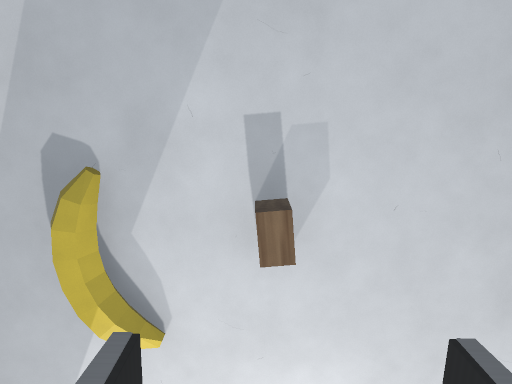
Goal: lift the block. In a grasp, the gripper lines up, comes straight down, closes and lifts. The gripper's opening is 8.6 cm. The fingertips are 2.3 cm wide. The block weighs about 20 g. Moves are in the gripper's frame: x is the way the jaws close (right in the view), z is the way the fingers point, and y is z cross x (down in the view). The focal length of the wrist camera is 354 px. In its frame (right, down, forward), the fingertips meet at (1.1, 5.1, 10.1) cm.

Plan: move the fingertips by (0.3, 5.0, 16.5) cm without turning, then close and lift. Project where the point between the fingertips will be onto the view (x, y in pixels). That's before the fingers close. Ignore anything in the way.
(272, 277)

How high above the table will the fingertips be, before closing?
0.7 cm

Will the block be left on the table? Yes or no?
Yes
